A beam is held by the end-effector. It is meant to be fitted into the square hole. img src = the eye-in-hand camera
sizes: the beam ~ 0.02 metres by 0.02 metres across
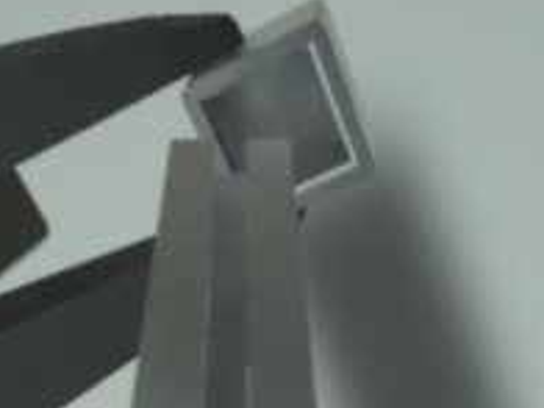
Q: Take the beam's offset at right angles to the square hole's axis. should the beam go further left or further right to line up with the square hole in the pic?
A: further right
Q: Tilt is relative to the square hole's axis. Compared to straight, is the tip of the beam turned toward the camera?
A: Yes
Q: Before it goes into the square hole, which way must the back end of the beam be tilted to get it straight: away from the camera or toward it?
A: The back end must be tilted 3.4° toward the camera.
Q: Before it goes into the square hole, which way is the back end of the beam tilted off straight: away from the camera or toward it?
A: The back end is tilted 3.4° away from the camera.
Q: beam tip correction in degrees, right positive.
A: 5.4
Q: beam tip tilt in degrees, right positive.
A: -5.4
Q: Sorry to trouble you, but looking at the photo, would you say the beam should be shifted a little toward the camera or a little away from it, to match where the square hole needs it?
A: toward
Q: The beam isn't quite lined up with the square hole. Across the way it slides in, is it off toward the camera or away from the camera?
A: away
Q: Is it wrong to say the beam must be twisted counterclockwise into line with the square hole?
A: No
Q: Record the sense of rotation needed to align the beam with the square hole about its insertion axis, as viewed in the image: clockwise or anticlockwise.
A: anticlockwise
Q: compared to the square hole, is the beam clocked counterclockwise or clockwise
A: clockwise
